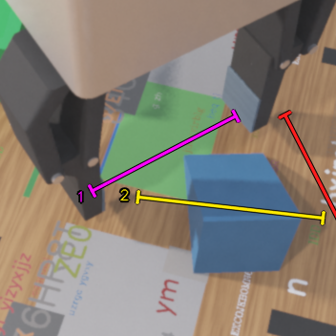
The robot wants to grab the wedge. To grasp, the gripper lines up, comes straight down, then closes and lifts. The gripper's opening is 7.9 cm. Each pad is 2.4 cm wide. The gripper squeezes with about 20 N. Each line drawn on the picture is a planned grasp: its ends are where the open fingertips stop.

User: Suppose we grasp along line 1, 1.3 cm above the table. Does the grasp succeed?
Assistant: No
